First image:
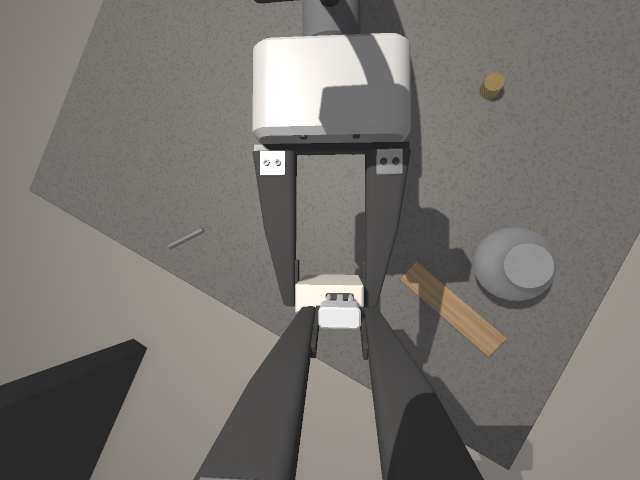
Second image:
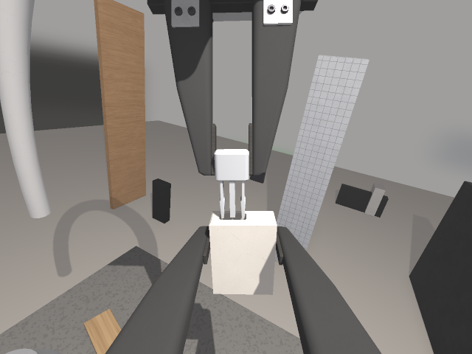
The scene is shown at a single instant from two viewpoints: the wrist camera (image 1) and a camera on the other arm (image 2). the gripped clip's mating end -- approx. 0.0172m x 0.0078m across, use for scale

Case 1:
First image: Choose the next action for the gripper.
It's lined up and straight, so push it straight in.
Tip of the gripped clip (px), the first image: (339, 300)
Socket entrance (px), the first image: (339, 300)
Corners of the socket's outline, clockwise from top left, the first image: (325, 292), (354, 293), (353, 307), (325, 306)
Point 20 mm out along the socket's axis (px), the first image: (339, 306)
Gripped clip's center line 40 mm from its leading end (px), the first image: (339, 315)
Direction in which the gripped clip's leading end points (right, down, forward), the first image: [0.07, 0.00, 1.00]
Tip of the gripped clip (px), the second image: (232, 215)
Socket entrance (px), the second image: (232, 216)
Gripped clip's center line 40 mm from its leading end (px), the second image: (231, 159)
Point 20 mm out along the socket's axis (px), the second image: (232, 189)
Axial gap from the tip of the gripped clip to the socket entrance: 0.8 mm
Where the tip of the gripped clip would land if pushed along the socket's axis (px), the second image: (232, 216)
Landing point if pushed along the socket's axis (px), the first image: (339, 300)

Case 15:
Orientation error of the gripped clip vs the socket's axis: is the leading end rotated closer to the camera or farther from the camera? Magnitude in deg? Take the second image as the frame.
0 deg
